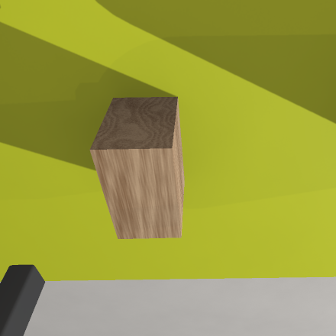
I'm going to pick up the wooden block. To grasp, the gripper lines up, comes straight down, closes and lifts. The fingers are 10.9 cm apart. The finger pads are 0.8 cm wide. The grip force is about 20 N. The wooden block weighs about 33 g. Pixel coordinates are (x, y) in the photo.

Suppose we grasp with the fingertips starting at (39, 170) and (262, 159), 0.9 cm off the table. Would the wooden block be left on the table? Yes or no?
No
